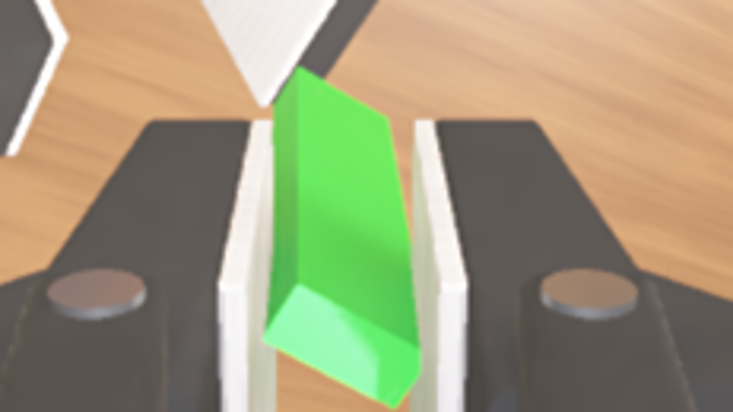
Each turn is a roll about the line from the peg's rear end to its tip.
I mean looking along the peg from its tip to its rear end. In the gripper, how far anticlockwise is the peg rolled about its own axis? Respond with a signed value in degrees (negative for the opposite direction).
32

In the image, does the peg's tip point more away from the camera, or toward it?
away
